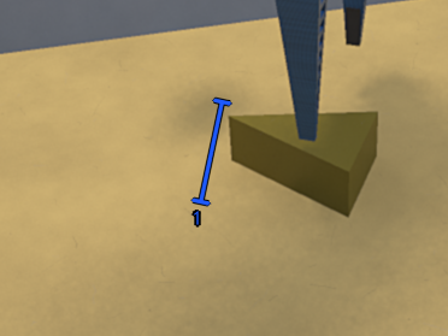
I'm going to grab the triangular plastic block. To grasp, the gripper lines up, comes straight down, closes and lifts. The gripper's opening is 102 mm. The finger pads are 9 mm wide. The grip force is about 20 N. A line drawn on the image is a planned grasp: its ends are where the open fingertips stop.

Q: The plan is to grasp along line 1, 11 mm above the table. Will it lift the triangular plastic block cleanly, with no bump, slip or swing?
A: No.
